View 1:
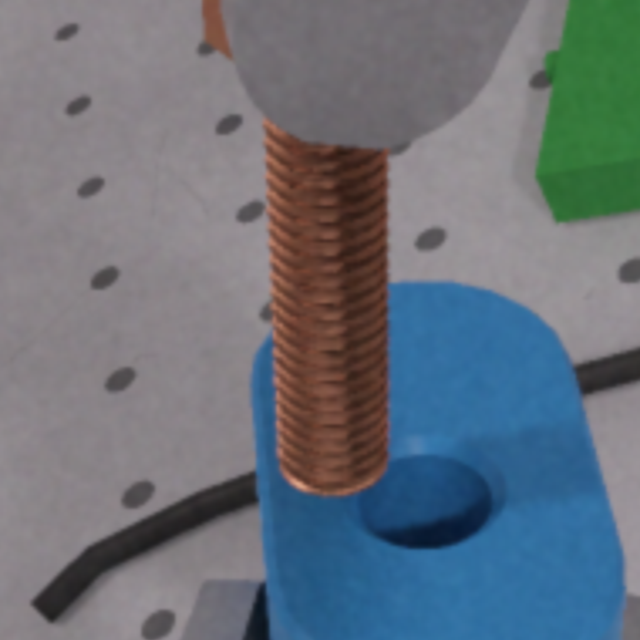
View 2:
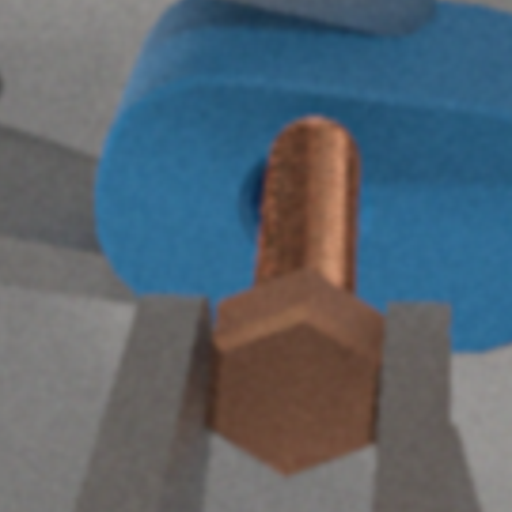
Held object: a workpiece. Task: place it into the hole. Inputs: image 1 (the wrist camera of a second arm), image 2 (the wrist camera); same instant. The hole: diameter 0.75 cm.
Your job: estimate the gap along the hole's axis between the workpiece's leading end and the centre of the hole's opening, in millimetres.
2
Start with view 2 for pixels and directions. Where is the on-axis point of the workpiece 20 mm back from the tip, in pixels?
(303, 302)
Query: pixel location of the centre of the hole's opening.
(305, 208)
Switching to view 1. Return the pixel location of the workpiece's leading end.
(333, 463)
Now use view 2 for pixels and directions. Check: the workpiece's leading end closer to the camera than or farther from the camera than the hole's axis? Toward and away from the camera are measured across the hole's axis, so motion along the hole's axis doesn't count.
closer
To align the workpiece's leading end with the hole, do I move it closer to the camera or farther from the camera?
farther
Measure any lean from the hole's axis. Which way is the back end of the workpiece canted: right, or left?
It's canted right.
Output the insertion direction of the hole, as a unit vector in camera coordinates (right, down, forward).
[0.02, -0.38, 0.92]
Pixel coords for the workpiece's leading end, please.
(314, 157)
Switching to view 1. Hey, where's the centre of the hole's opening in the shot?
(424, 490)
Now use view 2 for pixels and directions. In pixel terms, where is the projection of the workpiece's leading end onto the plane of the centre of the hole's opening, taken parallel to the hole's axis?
(317, 143)
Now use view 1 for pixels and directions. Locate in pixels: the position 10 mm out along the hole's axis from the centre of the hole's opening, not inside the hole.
(424, 350)
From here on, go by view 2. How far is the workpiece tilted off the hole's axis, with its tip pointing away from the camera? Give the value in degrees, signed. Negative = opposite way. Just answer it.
-1
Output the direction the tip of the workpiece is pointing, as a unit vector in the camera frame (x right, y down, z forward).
[-0.02, -0.40, 0.92]
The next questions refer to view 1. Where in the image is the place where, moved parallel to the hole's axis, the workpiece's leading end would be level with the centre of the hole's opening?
(335, 494)
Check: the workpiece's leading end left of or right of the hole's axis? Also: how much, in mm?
5 mm left
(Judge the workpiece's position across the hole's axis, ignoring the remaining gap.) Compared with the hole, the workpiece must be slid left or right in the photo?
Right
